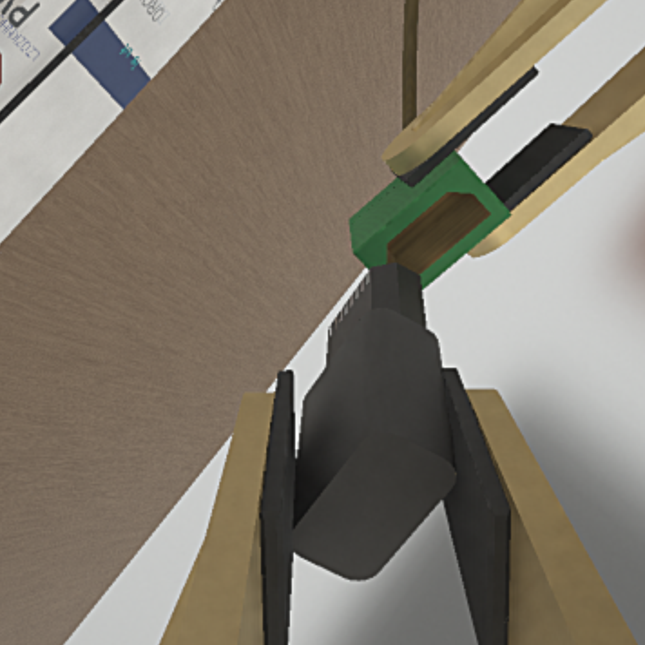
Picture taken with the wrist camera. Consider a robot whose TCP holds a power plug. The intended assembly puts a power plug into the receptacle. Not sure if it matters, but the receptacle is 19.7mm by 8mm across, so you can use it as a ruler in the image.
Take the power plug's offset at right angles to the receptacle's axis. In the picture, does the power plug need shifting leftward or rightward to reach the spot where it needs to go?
It needs shifting rightward.
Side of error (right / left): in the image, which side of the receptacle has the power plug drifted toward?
Left
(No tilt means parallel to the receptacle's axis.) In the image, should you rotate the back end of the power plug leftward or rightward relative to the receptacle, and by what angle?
Rightward, 6°
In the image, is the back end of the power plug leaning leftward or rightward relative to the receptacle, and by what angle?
Leftward, 6°
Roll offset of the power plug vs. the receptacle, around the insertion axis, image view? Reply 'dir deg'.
ccw 18
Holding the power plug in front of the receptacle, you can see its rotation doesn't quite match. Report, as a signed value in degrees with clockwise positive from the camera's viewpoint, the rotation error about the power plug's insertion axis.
-18 degrees
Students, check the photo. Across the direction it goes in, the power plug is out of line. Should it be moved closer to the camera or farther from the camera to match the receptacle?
Closer
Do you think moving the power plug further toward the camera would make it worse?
No
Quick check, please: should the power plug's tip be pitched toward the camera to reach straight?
No
